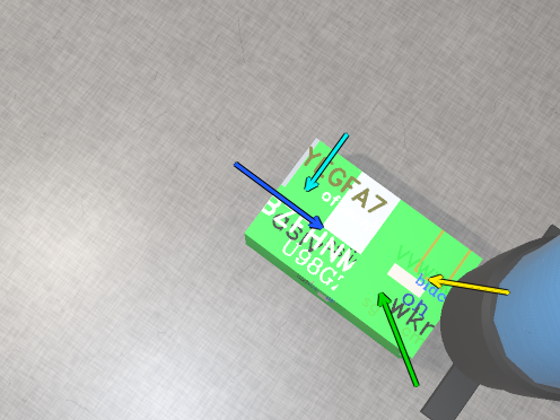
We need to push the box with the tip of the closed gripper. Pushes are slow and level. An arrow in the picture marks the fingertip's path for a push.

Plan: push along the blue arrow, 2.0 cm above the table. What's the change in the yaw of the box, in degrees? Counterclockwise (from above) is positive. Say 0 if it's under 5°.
0
